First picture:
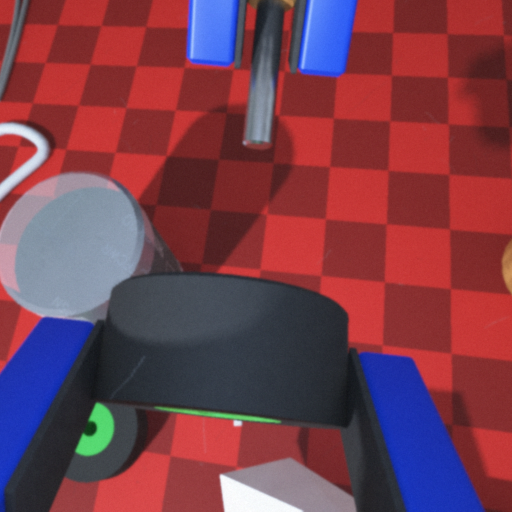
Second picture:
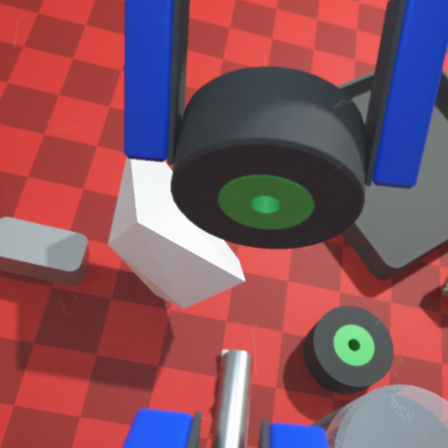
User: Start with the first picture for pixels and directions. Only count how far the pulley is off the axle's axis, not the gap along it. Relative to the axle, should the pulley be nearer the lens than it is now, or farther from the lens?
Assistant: Farther

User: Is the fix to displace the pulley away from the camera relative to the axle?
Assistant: Yes

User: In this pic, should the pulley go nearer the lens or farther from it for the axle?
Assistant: Farther

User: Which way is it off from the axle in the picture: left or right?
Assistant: Left

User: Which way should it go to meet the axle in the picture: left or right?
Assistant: Right

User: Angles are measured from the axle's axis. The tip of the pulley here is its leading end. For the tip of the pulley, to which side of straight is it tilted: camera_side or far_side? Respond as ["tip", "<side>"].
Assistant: ["tip", "far_side"]

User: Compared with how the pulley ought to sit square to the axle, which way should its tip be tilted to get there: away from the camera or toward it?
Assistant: Toward it
